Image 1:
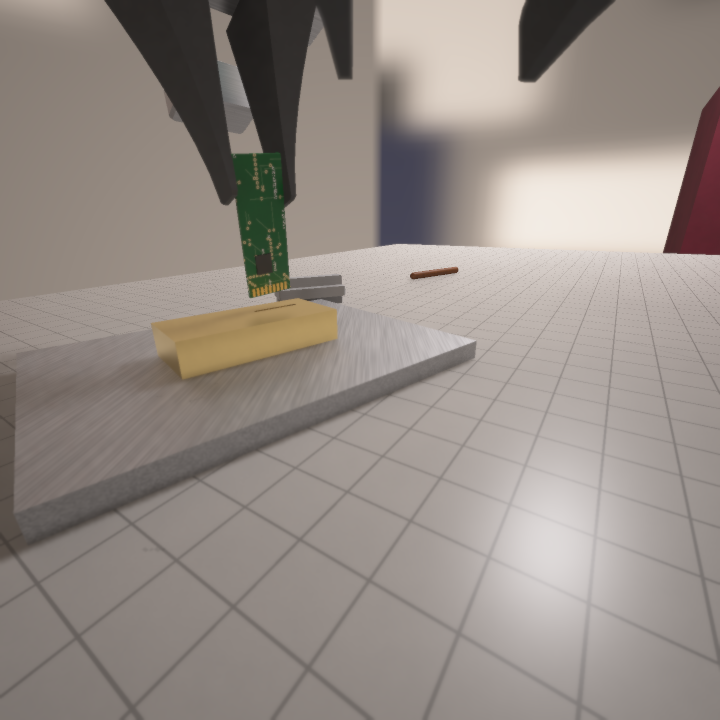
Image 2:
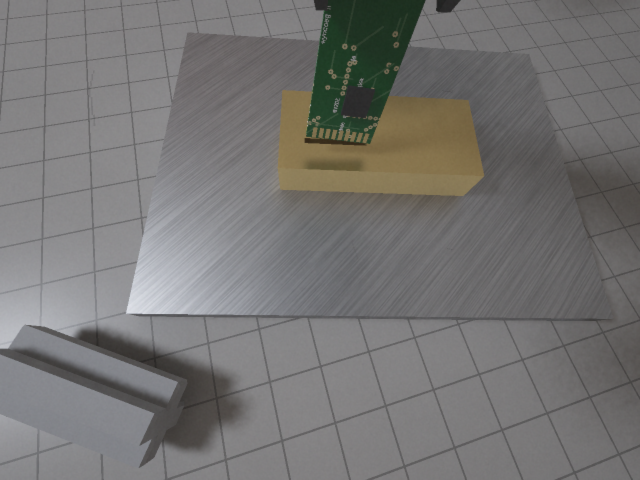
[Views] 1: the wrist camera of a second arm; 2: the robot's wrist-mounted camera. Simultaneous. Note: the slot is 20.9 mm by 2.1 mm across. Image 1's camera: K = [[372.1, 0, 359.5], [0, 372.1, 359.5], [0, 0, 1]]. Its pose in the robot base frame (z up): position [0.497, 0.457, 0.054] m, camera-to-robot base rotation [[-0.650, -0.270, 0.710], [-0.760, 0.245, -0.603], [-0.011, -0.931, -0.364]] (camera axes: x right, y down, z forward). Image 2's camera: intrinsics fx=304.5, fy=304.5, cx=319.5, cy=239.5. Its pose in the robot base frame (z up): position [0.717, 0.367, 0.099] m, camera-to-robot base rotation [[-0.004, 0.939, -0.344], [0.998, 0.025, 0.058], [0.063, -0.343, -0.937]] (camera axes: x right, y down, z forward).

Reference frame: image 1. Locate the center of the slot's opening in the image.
(275, 307)
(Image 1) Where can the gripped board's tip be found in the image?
(270, 292)
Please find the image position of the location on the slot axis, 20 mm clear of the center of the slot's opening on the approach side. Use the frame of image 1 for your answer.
(271, 263)
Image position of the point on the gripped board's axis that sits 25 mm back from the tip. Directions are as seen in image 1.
(264, 237)
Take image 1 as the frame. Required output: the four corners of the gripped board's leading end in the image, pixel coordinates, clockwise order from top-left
(248, 297), (288, 287), (290, 288), (250, 298)
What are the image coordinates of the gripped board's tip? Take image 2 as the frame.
(338, 139)
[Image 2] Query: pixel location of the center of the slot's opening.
(335, 141)
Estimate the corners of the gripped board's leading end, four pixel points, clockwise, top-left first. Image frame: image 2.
(305, 133), (369, 140), (369, 144), (305, 137)
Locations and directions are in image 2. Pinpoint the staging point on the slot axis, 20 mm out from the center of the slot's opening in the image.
(343, 95)
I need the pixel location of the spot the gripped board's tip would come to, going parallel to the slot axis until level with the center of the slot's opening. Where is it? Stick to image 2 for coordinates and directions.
(335, 151)
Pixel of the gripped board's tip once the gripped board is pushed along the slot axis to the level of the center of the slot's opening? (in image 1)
(271, 306)
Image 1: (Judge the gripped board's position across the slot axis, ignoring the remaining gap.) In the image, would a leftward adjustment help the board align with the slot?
No
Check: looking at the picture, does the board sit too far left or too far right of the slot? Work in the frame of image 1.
Too far left
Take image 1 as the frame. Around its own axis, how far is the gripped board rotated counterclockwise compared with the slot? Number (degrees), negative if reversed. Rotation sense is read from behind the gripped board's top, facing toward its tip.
0.0
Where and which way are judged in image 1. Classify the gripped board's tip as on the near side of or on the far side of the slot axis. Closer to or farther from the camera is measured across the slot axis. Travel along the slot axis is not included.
far side
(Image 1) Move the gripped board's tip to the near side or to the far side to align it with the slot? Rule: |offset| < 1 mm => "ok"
near side
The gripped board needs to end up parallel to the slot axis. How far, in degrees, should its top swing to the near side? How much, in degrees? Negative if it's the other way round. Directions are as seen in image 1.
-11.3
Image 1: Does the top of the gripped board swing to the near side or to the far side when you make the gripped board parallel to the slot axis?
far side
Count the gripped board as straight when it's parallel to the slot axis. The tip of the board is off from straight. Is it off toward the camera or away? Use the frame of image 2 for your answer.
toward
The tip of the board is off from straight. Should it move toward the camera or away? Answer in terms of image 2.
away
